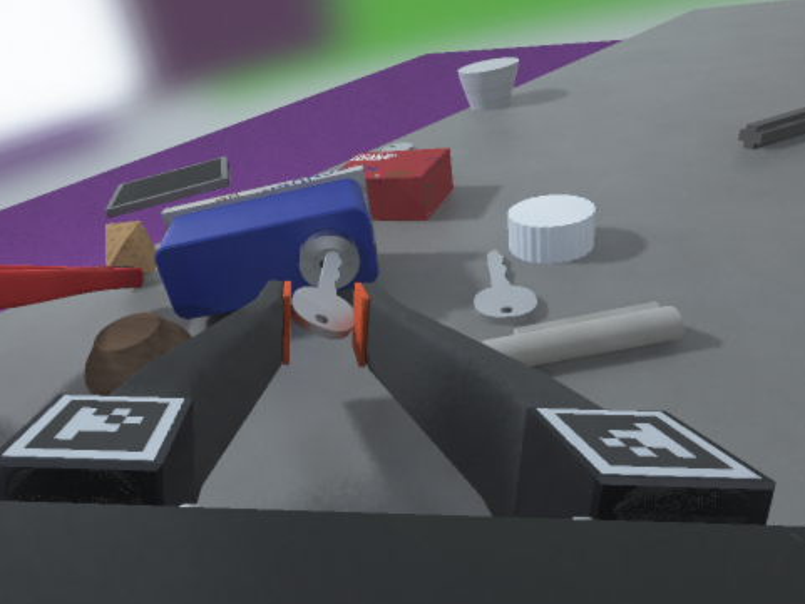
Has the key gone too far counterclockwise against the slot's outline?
No

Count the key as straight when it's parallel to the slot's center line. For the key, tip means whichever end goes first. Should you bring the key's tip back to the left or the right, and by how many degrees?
The left, 9°

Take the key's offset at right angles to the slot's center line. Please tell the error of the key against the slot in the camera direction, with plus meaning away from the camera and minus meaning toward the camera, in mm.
-3 mm

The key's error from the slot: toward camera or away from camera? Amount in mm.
Toward camera, 3 mm.

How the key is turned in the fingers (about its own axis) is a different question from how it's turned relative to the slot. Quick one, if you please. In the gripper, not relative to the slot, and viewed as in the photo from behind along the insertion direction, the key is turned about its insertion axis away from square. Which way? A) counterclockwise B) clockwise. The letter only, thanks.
B

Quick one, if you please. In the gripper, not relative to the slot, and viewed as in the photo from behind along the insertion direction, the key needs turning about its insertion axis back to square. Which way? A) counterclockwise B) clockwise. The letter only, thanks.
A

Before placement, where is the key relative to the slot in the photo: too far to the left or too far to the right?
It's too far to the right.

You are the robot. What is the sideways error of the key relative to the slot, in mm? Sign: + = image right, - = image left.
+2 mm
